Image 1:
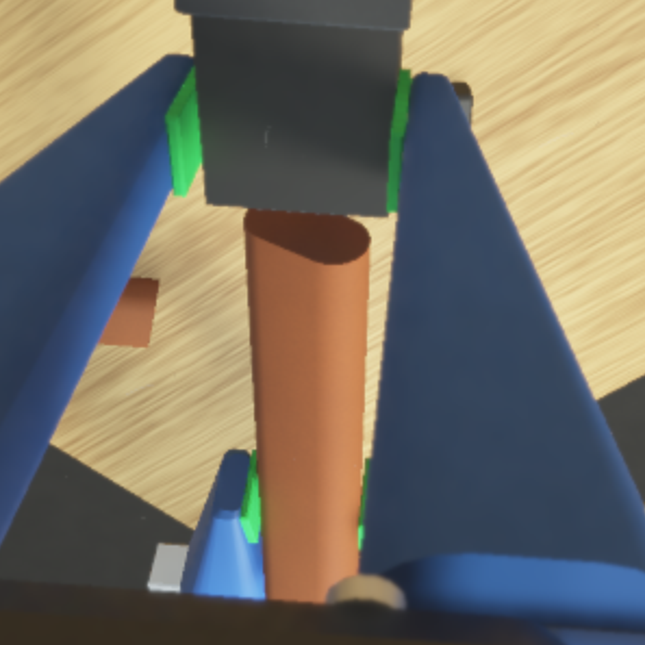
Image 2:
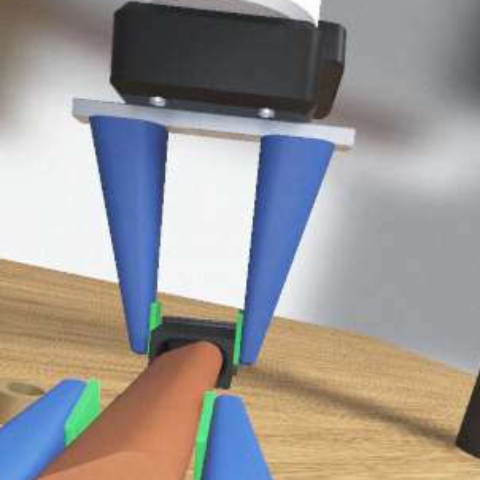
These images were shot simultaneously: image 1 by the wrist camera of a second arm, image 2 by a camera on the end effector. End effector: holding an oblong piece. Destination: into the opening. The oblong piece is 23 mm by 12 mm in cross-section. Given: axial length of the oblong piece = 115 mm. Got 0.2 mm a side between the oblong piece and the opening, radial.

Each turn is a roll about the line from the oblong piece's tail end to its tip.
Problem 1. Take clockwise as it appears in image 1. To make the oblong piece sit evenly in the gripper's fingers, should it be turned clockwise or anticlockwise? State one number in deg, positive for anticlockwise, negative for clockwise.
25
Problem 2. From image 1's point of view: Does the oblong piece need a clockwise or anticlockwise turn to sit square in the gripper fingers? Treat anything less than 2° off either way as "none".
anticlockwise
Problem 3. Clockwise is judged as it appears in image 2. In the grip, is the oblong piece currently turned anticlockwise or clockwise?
anticlockwise
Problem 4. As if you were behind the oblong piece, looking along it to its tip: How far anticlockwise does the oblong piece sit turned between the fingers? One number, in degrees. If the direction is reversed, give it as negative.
25
